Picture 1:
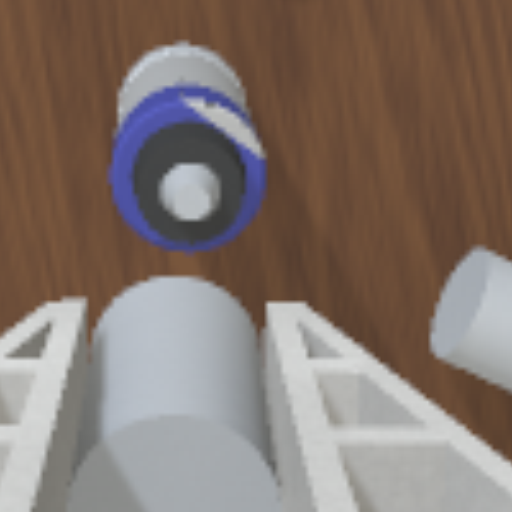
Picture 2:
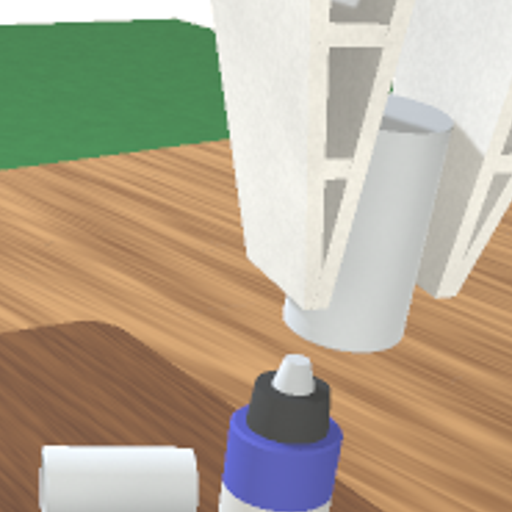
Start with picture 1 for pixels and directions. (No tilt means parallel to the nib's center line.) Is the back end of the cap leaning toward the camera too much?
No

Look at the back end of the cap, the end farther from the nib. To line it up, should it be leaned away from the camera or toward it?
Toward it

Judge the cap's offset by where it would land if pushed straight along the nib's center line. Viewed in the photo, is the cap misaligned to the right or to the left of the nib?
Left

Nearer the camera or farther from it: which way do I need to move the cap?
Nearer the camera.

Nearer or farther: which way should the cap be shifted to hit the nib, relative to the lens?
Nearer

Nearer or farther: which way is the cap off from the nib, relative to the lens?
Farther
